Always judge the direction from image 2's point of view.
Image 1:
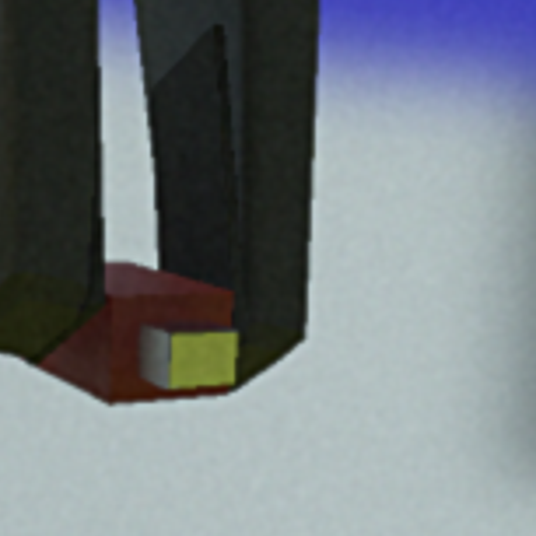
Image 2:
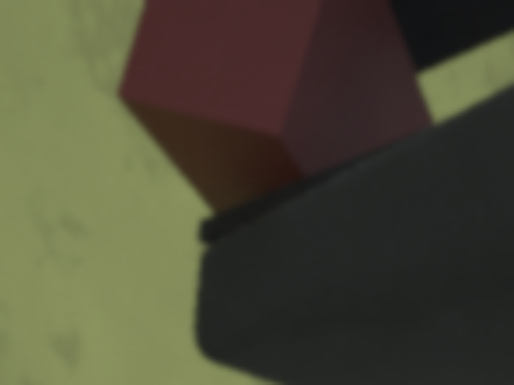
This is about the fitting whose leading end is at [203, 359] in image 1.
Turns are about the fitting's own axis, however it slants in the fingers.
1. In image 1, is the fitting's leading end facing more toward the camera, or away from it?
toward
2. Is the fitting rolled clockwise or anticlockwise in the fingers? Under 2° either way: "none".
clockwise
